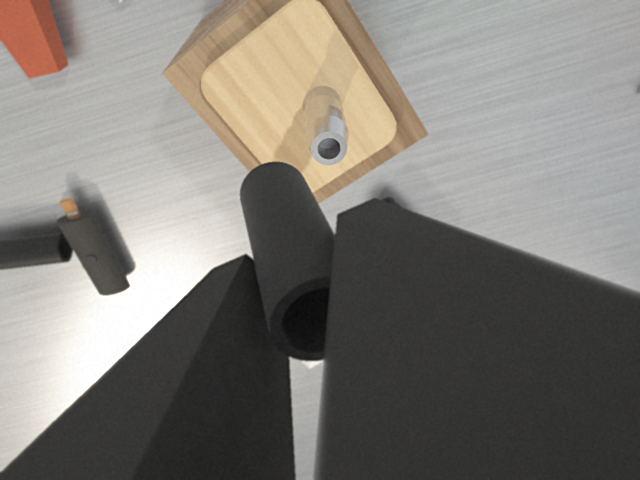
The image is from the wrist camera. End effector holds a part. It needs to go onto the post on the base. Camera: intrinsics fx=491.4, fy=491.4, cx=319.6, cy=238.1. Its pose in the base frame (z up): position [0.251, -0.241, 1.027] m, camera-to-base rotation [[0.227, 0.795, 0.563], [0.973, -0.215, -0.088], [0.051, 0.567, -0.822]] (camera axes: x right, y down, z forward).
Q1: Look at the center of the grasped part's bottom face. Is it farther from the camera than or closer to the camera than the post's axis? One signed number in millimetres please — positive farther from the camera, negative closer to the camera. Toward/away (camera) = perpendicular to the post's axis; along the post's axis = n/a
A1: 3

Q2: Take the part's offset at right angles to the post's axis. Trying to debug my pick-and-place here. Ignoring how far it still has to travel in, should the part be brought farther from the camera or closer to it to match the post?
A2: Closer

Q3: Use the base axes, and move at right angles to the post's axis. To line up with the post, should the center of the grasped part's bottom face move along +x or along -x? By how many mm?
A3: 1 mm -x

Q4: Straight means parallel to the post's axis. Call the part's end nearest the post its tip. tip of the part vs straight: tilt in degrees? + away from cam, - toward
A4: +5°

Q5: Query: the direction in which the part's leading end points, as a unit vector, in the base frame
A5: [0.04, -0.19, -0.98]

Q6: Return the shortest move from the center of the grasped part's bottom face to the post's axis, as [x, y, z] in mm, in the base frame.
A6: [-1.1, 10.8, 0.0]

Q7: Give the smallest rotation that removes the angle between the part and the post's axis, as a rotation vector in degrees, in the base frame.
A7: [11, 2, 0]

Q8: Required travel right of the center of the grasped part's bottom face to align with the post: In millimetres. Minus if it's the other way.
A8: 10

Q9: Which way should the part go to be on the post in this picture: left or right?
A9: right

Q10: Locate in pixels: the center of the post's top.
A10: (329, 148)

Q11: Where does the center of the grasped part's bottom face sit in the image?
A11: (273, 193)

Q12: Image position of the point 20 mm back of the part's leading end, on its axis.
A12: (295, 251)

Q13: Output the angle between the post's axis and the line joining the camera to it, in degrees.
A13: 25

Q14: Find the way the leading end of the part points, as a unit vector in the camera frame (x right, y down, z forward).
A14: [-0.23, -0.48, 0.85]

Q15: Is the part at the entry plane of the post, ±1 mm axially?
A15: No

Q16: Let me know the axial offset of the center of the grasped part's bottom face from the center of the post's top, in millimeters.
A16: 10

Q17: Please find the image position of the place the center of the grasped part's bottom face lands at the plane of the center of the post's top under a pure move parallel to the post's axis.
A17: (275, 167)

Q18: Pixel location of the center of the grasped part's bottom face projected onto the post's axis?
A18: (333, 173)
